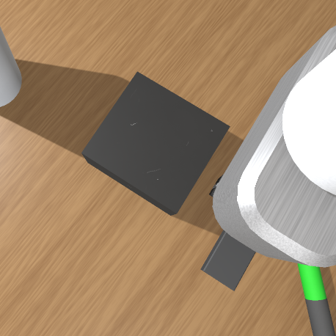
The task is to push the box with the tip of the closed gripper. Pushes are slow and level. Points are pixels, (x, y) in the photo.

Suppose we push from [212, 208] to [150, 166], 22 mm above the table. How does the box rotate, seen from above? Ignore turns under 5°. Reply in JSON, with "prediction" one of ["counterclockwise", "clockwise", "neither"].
{"prediction": "clockwise"}
